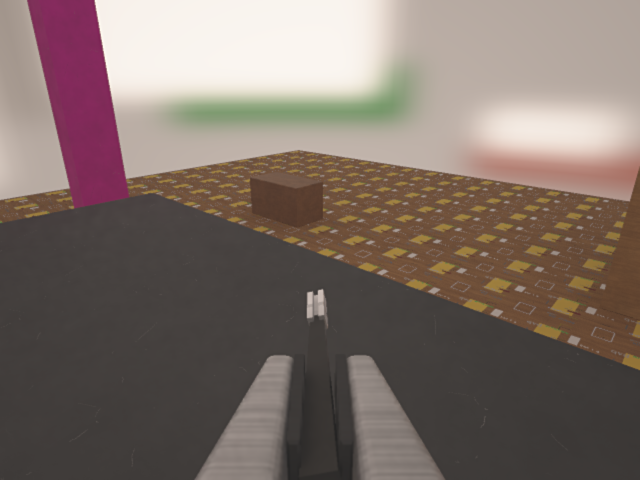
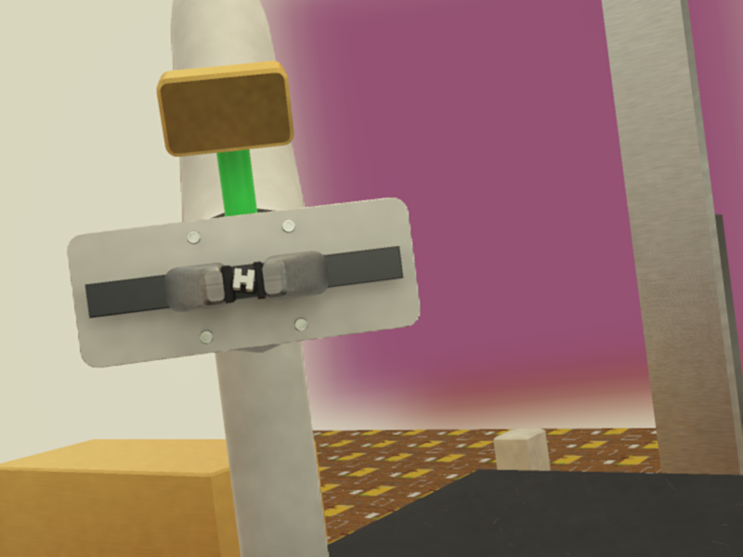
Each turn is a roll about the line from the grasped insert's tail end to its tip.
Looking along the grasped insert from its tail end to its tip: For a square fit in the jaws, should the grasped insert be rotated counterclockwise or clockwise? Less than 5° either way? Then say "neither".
clockwise

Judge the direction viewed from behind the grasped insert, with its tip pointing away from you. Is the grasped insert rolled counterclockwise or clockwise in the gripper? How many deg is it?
counterclockwise, 13°

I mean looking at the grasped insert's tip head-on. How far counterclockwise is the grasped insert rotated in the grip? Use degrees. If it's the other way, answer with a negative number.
-13

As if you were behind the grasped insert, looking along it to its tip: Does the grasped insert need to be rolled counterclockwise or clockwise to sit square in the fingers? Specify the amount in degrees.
clockwise, 13°
